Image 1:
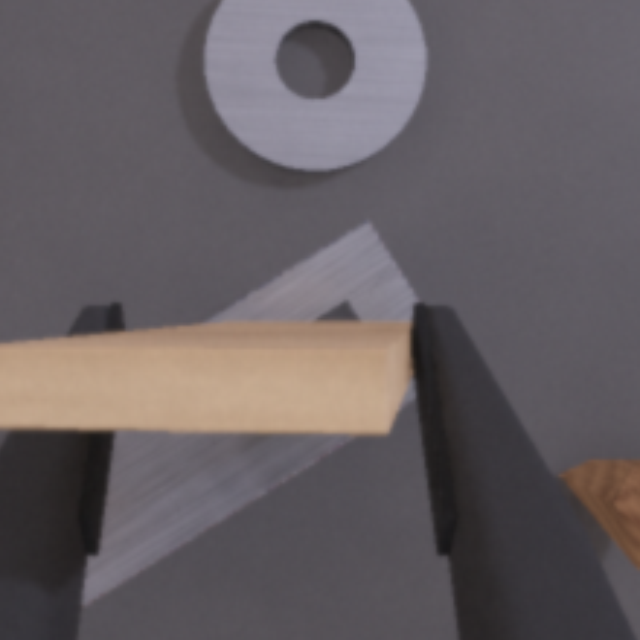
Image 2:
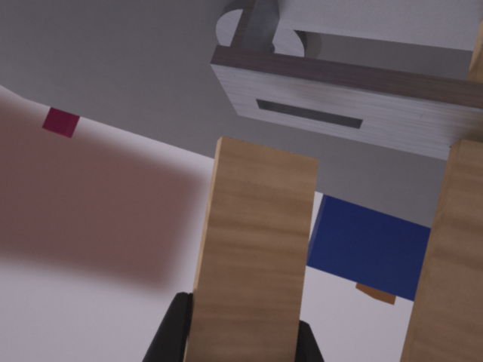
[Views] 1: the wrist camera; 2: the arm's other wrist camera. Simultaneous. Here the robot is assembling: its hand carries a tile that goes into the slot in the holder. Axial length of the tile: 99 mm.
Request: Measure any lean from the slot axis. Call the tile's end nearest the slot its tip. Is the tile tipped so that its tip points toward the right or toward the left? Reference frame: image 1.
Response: Its tip points toward the right.
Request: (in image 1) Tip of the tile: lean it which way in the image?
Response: Left
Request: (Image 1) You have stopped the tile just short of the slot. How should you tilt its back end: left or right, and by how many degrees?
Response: Right, 9.2°
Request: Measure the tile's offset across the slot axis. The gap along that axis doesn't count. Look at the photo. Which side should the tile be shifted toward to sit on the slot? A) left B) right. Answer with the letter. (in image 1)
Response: A
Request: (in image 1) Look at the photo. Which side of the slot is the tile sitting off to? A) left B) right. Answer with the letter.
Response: B
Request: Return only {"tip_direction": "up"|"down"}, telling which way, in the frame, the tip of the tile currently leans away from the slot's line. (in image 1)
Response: {"tip_direction": "up"}
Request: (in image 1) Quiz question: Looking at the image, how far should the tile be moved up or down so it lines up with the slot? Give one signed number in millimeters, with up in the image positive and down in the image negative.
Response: -4 mm
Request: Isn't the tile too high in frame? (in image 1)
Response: Yes
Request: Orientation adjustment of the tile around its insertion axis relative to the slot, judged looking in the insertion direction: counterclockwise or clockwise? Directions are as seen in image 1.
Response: counterclockwise
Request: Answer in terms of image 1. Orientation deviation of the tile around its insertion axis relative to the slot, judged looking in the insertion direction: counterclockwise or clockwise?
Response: clockwise
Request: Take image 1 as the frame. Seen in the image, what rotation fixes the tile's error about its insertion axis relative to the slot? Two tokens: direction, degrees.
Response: anticlockwise 32.0
